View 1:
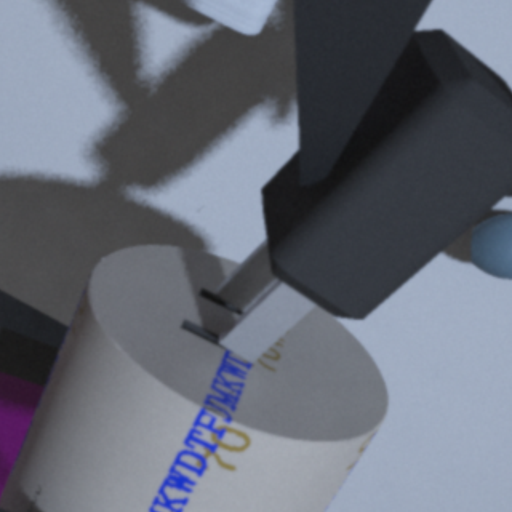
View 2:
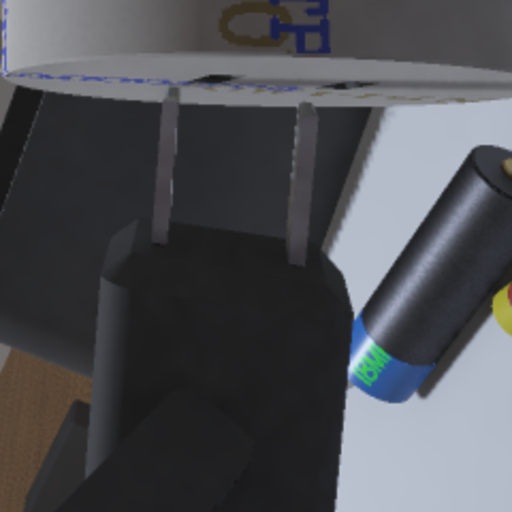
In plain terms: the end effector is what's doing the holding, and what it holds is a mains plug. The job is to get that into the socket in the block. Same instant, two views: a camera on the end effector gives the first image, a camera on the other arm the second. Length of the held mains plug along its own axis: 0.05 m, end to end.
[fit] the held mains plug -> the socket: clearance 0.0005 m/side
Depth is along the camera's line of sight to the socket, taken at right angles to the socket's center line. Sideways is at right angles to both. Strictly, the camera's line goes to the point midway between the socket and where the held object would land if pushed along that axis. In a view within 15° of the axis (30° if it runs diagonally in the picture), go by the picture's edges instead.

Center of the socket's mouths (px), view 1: (214, 317)
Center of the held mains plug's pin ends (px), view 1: (231, 326)
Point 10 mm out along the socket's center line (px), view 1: (239, 265)
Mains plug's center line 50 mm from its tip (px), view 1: (487, 81)
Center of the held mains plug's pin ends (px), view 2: (239, 99)
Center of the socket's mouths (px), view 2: (282, 82)
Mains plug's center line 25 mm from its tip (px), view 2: (217, 345)
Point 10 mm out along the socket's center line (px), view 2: (285, 188)
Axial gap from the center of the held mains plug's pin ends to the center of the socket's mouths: 0.0016 m
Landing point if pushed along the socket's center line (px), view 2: (238, 83)
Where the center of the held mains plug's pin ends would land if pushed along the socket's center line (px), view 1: (227, 334)
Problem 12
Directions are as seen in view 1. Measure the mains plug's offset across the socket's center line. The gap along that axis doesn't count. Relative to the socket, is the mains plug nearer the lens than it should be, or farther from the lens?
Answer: Nearer
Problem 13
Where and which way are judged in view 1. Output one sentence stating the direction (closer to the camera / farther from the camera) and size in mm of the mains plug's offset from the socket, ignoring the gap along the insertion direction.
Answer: The mains plug is 3.1 mm closer to the camera.
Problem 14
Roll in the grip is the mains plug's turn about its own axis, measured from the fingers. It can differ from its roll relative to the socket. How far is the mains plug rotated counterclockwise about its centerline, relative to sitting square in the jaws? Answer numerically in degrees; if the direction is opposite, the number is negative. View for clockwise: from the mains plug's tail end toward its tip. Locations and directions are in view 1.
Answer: -3.6
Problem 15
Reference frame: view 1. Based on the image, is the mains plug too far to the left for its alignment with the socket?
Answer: No
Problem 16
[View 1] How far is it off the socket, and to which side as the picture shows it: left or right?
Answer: 3.0 mm to the right
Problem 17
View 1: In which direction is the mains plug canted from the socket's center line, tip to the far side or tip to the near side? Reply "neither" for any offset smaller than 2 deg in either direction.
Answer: neither
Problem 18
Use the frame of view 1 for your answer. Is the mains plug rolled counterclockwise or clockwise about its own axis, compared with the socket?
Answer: Counterclockwise
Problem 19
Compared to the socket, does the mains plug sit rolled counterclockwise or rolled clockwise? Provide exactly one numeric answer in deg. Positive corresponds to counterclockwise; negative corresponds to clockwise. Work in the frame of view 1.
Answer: 17.5
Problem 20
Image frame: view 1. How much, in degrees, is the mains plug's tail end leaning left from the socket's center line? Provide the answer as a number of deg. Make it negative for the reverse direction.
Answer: -17.1
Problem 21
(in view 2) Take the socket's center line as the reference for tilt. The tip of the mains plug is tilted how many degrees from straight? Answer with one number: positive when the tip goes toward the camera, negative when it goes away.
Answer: +16.0°
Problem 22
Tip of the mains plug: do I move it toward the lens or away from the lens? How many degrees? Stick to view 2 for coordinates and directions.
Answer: Away from the lens, 16.0°
